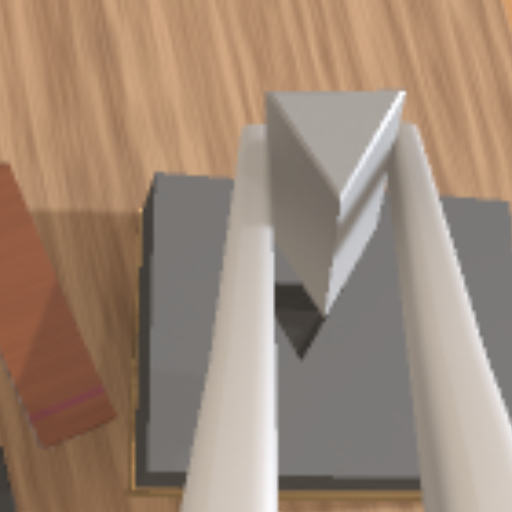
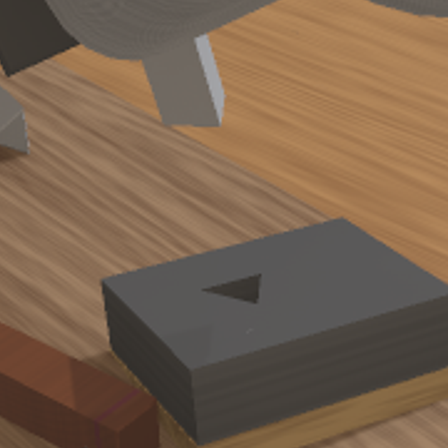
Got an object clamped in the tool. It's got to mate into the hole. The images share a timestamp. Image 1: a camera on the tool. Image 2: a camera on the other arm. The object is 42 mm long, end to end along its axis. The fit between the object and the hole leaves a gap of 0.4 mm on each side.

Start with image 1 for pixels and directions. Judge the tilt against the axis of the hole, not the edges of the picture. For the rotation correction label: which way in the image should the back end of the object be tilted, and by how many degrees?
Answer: Right, 13°

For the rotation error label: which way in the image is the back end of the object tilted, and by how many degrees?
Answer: Left, 13°

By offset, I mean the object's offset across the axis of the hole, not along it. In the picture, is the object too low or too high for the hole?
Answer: It's too low in the picture.

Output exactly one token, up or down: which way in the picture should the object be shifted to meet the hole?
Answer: up
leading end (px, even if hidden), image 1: (322, 258)
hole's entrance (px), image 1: (300, 309)
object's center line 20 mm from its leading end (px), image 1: (329, 203)
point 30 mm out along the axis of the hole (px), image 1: (347, 254)
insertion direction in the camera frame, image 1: [-0.24, 0.42, 0.88]
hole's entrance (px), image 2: (239, 289)
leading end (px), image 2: (203, 117)
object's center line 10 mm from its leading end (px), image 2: (189, 72)
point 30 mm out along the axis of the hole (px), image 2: (230, 169)
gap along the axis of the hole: 45 mm
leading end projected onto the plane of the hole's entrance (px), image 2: (219, 307)
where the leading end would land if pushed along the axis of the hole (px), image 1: (254, 342)

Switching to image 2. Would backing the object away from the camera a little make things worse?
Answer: No

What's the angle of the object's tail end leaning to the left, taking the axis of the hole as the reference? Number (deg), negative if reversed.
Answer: 12

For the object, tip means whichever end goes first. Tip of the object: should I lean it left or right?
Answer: Left.
